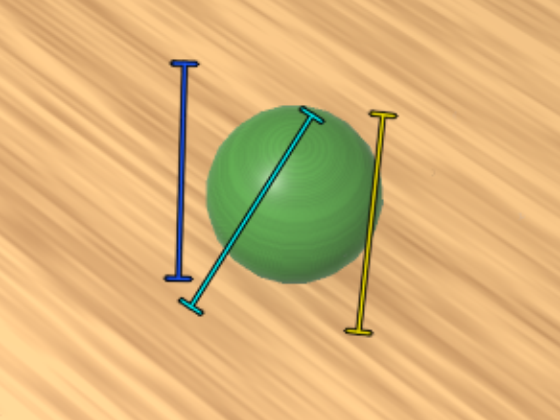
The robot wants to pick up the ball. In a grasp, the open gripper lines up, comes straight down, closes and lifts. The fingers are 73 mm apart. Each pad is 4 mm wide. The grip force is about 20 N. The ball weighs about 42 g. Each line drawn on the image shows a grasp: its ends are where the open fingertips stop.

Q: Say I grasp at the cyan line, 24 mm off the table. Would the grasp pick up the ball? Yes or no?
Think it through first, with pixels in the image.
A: Open fingertips: (190, 306) and (311, 115)
Way in: clear.
The fingers overlap it by 26 mm from their tips.
Width at the pads: 48 mm
Once gripped, the pads press on it about 20° from head-on.
Weight: about 42 g
Center of mass: (294, 195), 9 mm horizontally from the middle of where it's gripped
The pads can hold that.
Answer: Yes
